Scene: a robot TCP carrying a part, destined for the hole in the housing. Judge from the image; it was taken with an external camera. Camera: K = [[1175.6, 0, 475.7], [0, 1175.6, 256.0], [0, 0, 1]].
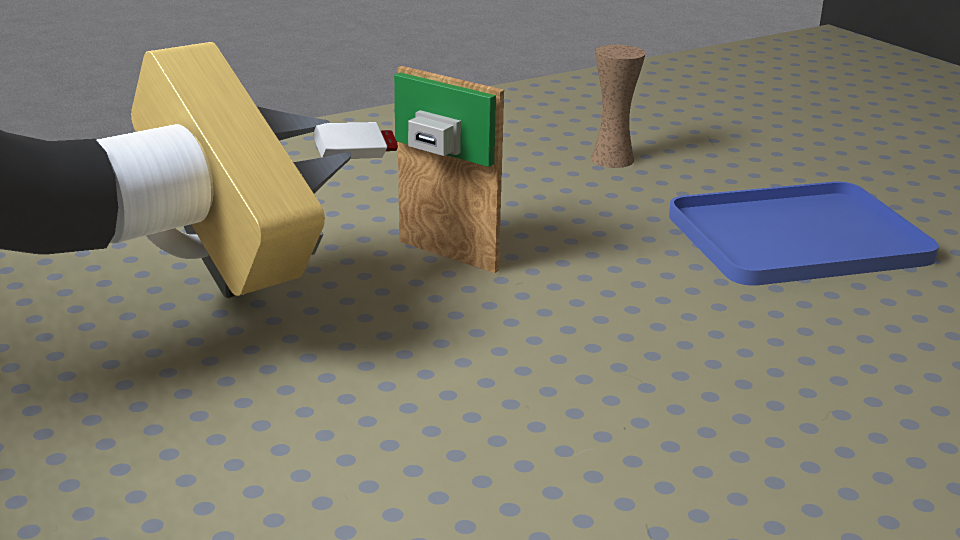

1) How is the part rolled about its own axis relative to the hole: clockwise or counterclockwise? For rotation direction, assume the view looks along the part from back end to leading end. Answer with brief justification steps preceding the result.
Across its leading end, its midline runs from (389, 130) to (397, 148)
Matched to the hole, that would run from (388, 135) to (399, 142)
So it's rolled about 31° clockwise
So: Clockwise
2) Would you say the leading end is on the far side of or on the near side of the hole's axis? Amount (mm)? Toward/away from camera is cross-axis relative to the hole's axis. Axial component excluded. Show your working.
Leading end at (393, 139), hole at (425, 138)
Gap along the axis ≈ 15.0 mm
Pushed straight in, it lands at (409, 132)
Its miss has a component of 11.8 px to the far side
Scale that way ≈ 1.27 px/mm
Offset = 11.8 / 1.27 = 9.3 mm
So: Far side, 9.3 mm
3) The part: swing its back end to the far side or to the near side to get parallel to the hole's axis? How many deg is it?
Near side, 19°
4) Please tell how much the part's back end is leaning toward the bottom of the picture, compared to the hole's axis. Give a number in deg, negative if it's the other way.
-20
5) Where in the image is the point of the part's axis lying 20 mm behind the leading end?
(362, 140)
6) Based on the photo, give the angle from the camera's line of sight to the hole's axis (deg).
42°
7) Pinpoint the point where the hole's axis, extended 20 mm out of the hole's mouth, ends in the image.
(404, 148)
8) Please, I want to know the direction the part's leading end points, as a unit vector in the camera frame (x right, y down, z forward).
[0.86, -0.08, 0.50]
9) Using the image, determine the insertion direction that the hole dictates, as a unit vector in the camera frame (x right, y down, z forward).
[0.57, -0.36, 0.74]
